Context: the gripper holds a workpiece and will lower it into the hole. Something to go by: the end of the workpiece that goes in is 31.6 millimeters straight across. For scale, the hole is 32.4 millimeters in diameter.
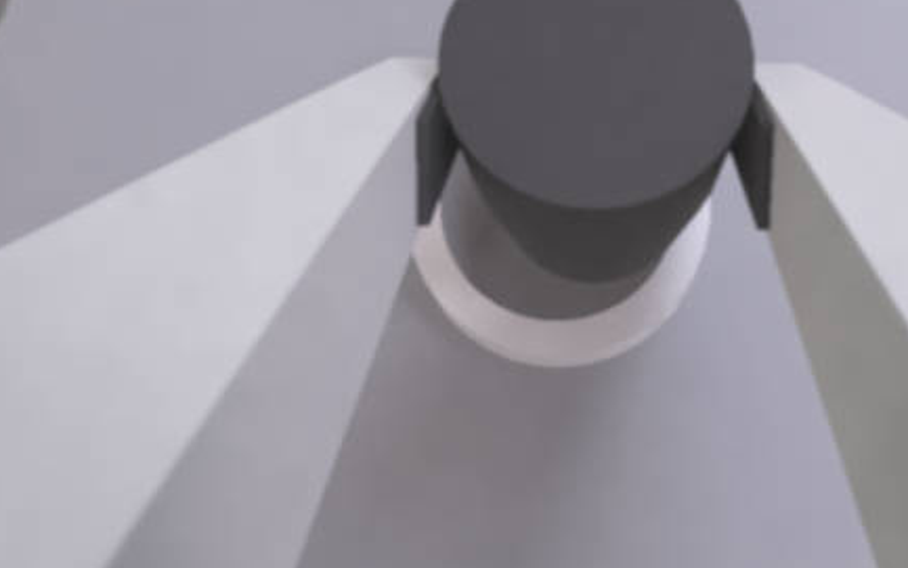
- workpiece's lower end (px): [594, 191]
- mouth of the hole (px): [559, 201]
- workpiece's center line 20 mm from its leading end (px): [595, 138]
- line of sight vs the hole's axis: 15.5°
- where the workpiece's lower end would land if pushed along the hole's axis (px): [594, 193]
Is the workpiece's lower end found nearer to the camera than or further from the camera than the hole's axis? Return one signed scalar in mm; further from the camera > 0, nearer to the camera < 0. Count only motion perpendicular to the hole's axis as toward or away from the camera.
0.9
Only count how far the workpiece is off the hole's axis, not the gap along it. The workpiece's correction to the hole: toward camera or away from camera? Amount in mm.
Toward camera, 0.9 mm.
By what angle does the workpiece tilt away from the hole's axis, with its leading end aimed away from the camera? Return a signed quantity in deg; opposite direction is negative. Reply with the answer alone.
-2.9
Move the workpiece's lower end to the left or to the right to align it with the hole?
left
